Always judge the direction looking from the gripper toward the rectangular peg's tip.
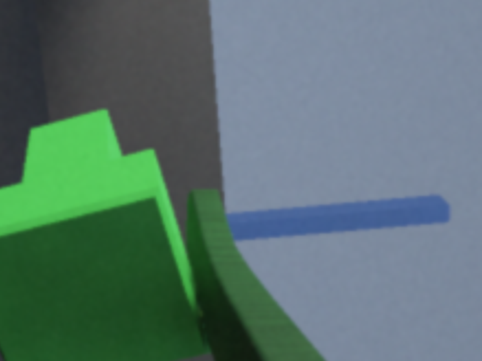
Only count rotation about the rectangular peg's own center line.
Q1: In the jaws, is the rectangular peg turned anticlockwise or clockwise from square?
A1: Anticlockwise
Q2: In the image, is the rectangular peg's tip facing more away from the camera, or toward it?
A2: Away
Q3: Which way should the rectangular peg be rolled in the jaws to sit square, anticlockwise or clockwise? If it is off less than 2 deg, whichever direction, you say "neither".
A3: Clockwise
